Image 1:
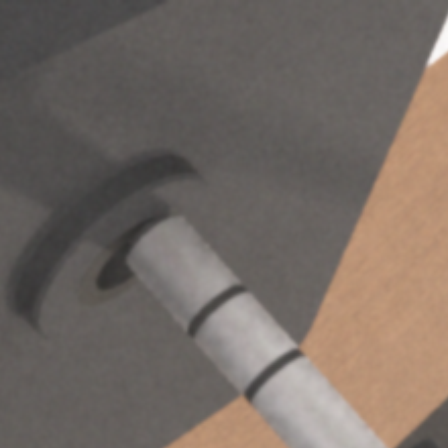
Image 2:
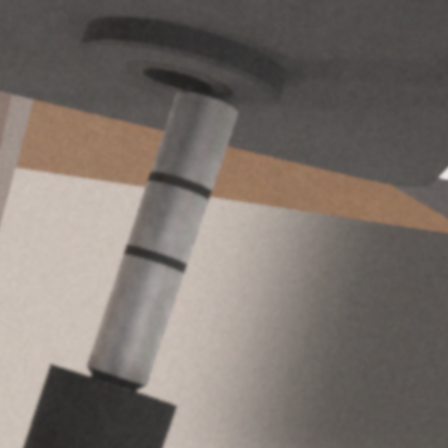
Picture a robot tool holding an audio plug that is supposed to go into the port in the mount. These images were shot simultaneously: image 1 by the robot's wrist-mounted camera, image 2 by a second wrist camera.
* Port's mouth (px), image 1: (126, 261)
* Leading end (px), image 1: (148, 233)
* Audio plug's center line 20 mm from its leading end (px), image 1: (298, 402)
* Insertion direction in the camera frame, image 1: [-0.68, -0.72, 0.13]
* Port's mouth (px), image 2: (178, 79)
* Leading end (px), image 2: (210, 94)
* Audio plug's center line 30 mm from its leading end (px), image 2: (113, 384)
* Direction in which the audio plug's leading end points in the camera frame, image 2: [0.31, -0.95, -0.06]
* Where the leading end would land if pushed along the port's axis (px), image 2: (210, 91)
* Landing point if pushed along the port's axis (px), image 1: (146, 231)
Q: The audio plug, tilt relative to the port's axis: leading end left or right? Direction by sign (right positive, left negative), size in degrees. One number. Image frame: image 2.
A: +3
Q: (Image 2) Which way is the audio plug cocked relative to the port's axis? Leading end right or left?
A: Right
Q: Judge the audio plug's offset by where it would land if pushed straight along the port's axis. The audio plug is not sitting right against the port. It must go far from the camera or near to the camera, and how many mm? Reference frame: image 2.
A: Near to the camera, by 1.4 mm.
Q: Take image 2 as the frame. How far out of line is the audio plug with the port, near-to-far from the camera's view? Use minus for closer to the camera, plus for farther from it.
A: +1.4 mm
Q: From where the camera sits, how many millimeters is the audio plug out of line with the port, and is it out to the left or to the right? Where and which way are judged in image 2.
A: 3.4 mm, to the right
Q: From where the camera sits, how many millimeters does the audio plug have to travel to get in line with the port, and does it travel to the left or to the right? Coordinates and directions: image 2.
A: 3.4 mm, to the left
